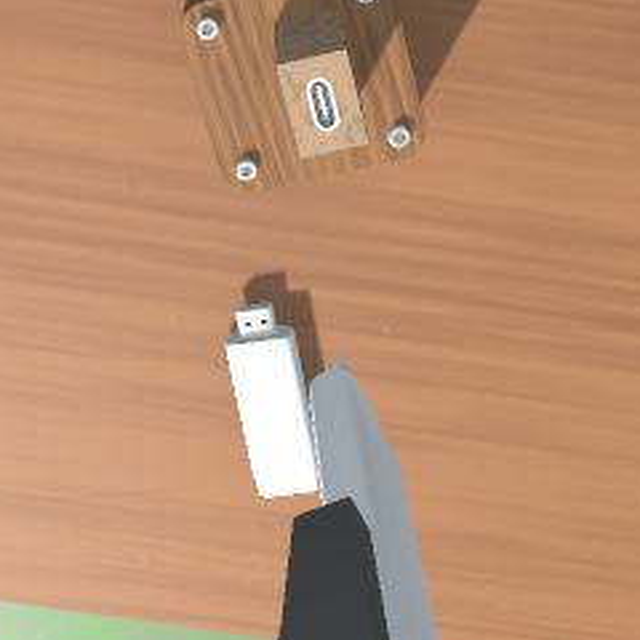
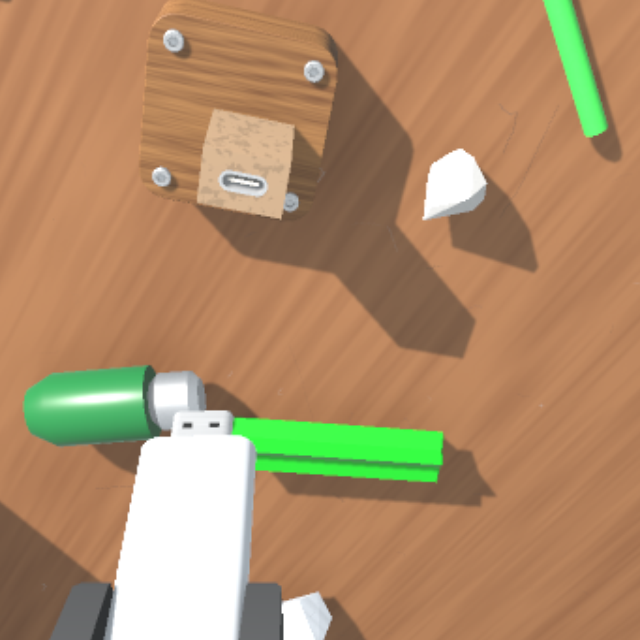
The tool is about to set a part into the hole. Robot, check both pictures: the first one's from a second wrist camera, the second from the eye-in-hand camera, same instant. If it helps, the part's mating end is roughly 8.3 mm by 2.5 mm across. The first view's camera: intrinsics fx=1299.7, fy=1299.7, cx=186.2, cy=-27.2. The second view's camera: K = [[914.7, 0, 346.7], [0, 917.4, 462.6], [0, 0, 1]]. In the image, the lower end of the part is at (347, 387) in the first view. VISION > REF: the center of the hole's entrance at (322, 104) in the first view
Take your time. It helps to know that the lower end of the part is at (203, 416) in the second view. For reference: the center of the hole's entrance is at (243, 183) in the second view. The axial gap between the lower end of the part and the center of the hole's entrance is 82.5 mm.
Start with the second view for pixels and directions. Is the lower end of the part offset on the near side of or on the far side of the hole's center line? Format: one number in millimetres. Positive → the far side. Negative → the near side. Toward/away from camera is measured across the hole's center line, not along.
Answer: -1.0
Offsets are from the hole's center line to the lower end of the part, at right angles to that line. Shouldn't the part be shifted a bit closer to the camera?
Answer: No
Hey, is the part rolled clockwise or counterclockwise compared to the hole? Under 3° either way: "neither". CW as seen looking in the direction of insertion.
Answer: counterclockwise
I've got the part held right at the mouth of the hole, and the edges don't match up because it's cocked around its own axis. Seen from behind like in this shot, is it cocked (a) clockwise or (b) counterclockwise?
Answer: b
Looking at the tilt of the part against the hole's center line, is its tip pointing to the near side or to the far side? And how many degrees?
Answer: 2° to the near side
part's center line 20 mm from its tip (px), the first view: (367, 501)
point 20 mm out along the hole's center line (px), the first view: (328, 153)
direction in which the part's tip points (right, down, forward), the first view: [0.02, -0.26, 0.97]
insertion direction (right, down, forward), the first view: [0.05, -0.30, 0.95]
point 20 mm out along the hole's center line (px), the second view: (235, 225)
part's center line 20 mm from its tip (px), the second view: (190, 519)
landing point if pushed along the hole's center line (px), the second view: (245, 179)
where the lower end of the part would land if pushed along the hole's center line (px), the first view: (316, 104)
